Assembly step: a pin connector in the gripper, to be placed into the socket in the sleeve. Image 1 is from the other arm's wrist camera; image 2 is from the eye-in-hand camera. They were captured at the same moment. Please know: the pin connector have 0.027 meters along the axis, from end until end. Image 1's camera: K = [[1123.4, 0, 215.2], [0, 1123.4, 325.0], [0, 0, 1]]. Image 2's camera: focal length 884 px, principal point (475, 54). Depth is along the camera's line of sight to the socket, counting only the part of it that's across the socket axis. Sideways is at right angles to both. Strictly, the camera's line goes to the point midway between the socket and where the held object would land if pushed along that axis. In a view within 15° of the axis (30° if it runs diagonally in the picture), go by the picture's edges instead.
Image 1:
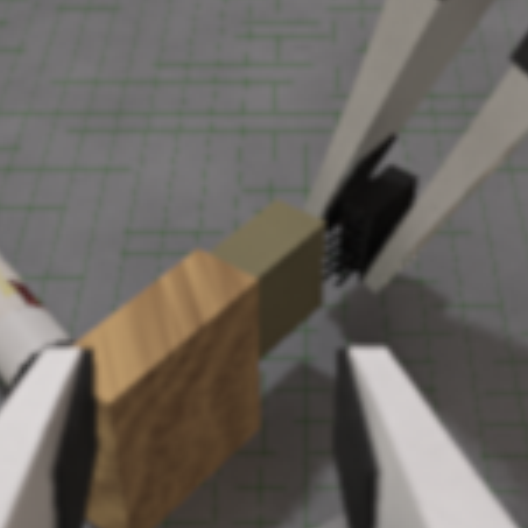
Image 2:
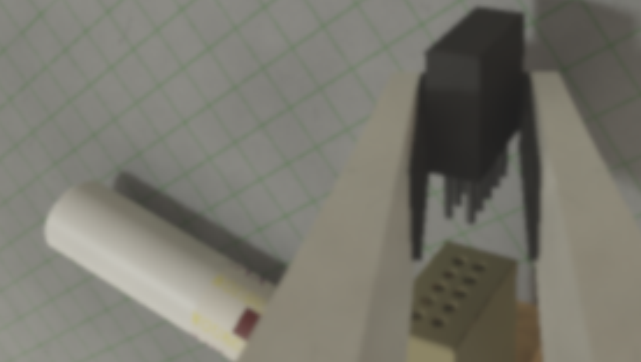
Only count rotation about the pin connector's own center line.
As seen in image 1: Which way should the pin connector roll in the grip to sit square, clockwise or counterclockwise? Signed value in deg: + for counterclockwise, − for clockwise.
-22
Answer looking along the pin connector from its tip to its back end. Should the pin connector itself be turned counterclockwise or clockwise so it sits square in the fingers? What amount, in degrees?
clockwise, 22°
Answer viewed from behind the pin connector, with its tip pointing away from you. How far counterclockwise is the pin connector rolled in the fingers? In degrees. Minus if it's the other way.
-22
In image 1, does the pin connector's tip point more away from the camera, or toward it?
toward
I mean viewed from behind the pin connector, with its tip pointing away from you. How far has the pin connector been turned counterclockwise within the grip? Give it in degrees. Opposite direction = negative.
-22
